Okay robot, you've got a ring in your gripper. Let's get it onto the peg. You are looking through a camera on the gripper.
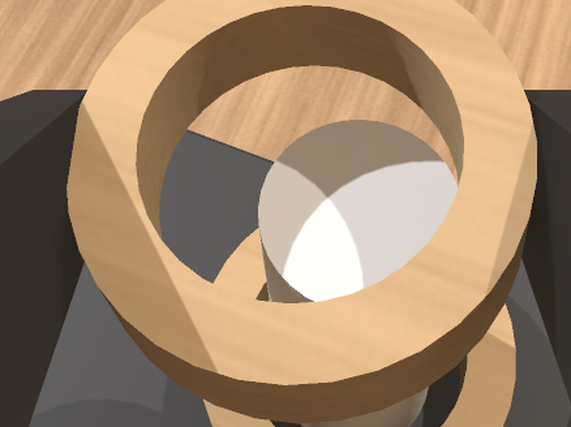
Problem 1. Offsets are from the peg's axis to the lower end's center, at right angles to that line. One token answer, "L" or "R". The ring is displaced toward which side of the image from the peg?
L
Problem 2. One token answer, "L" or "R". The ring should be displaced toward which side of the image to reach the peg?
R
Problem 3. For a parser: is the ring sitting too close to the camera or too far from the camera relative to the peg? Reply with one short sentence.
It is too close to the camera.
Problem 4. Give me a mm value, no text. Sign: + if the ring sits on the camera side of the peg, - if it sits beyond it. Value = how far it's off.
0.9
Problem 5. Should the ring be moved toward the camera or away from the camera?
away from the camera
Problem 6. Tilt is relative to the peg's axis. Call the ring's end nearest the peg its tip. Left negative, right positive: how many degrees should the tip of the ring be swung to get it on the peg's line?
-3°
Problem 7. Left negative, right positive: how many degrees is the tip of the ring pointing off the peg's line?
3°
